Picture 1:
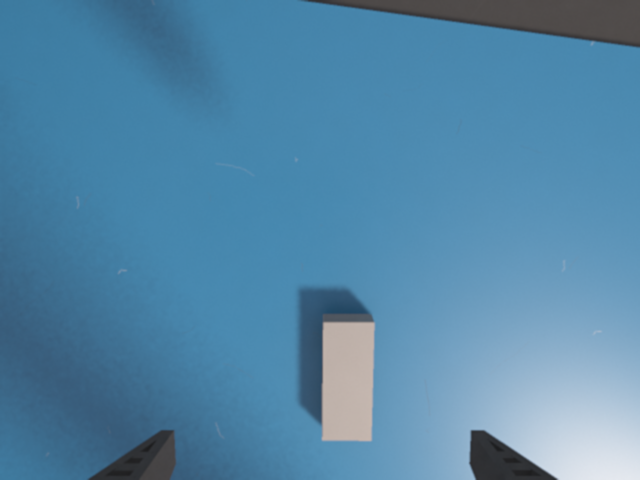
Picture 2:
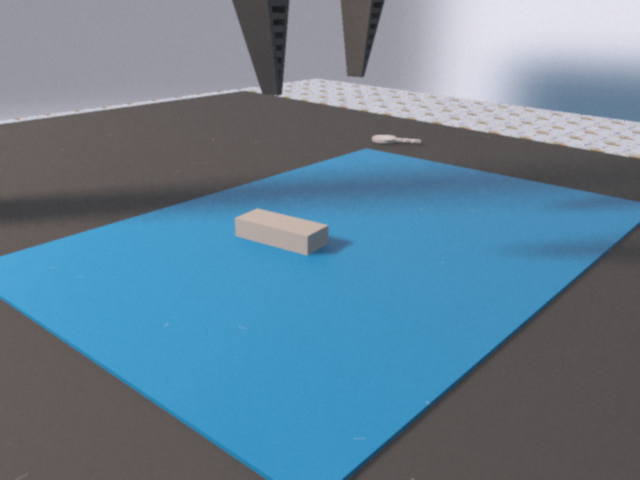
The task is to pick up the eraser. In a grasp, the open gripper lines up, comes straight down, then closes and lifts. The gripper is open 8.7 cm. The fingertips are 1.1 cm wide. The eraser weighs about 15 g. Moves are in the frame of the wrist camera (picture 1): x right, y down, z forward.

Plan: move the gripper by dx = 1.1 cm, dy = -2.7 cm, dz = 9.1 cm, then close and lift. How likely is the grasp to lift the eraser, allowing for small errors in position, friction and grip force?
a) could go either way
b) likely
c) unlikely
a

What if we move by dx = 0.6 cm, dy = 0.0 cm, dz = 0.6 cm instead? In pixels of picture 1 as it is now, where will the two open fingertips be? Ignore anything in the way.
(201, 438) and (484, 438)

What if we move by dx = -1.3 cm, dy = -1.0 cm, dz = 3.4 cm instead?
(167, 381) and (407, 380)
